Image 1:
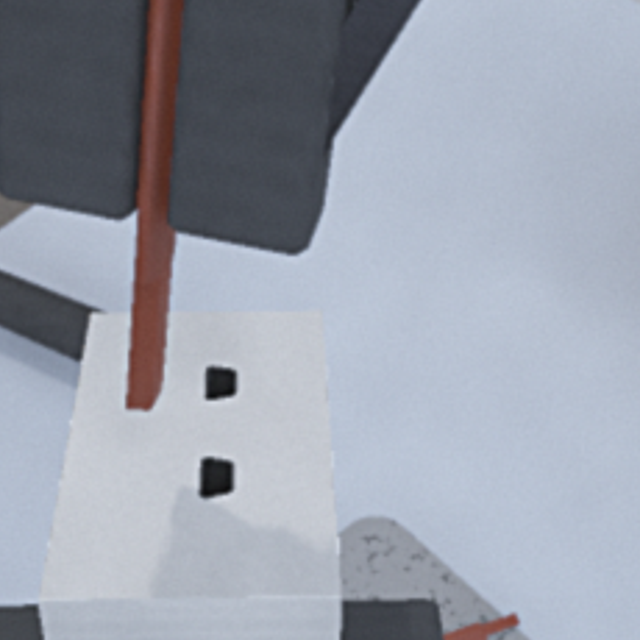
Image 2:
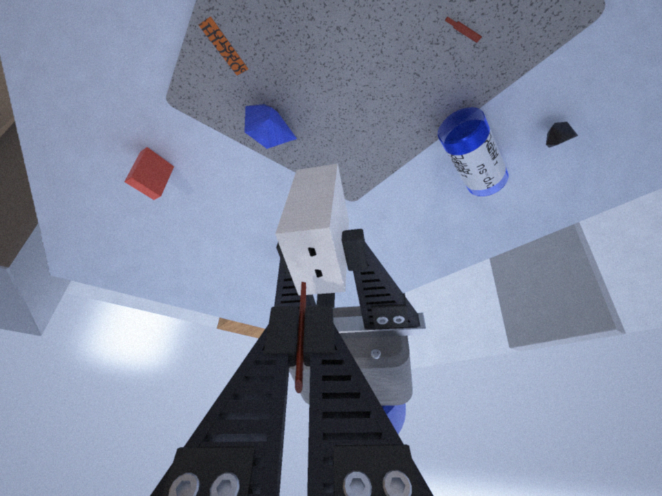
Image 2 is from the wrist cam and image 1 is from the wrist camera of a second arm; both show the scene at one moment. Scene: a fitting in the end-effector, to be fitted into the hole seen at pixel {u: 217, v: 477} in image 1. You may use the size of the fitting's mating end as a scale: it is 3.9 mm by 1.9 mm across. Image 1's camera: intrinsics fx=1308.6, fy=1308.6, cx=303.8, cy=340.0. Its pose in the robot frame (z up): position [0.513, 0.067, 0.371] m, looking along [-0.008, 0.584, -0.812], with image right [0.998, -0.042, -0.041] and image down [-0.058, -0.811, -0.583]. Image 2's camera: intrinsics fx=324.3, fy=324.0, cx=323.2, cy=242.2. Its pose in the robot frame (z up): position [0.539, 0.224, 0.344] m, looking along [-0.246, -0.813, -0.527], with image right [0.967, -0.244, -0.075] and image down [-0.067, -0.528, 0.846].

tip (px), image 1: (145, 397)
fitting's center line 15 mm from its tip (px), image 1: (158, 210)
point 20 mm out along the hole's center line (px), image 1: (207, 245)
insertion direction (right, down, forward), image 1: [-0.01, 0.81, 0.59]
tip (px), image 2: (303, 285)
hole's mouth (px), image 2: (318, 273)
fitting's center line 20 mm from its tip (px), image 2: (301, 326)
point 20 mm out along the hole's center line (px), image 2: (313, 314)
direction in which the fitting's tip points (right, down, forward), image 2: [-0.01, -0.58, 0.82]
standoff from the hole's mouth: 6.7 mm
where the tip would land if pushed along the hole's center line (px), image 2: (306, 272)
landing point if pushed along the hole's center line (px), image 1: (151, 468)
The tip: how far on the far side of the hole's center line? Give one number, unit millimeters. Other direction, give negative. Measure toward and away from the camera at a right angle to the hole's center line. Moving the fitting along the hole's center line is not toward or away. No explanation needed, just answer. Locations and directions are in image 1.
1.4
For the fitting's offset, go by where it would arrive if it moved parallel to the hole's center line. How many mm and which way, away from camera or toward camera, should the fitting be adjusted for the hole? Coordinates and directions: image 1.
1.4 mm toward the camera.
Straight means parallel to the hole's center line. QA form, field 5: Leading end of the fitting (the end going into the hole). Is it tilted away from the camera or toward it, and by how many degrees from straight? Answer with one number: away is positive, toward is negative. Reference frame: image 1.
-3°
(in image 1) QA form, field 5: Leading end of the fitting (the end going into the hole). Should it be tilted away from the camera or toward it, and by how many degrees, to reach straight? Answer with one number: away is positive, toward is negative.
3°
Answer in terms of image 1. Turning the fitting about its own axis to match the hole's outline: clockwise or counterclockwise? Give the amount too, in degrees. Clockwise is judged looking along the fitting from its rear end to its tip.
counterclockwise, 13°
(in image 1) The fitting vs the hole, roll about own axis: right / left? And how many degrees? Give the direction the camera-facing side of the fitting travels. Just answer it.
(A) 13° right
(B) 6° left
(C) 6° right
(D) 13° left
D
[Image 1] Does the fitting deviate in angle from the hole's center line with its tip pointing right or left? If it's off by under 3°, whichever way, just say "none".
left
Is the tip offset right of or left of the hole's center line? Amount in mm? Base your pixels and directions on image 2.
left, 5.0 mm
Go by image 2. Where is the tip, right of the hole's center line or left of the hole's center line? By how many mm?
left, 5.0 mm
